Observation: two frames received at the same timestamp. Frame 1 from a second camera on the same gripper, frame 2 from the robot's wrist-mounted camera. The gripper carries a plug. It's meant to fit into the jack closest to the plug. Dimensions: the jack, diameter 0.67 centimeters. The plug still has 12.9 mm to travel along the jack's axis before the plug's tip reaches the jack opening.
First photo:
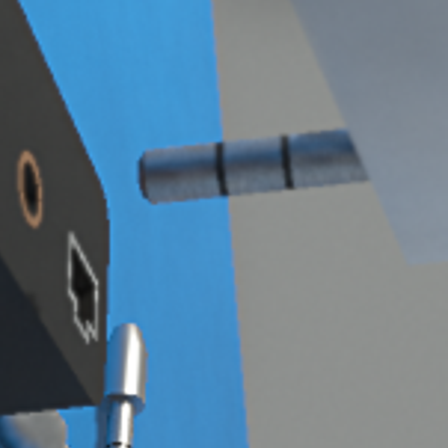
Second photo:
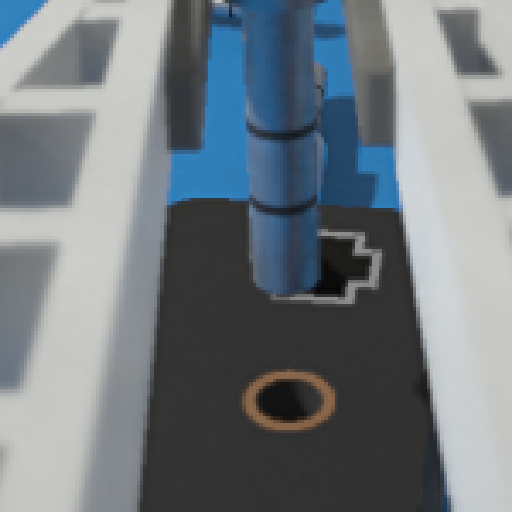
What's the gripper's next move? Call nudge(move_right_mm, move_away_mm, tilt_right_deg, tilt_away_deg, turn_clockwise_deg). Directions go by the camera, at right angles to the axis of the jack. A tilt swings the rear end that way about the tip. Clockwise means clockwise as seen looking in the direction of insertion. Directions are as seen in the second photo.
nudge(-0.1, 0.0, 0, 0, 0)
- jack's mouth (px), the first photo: (30, 189)
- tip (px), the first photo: (141, 178)
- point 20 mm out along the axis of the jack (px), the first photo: (203, 170)
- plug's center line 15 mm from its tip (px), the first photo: (271, 164)
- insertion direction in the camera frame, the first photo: [-0.99, 0.11, -0.01]
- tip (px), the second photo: (286, 283)
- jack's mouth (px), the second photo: (289, 400)
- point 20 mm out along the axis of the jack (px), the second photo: (283, 216)
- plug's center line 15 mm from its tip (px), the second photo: (281, 139)
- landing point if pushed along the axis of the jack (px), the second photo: (290, 400)
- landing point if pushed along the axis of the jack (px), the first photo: (30, 190)
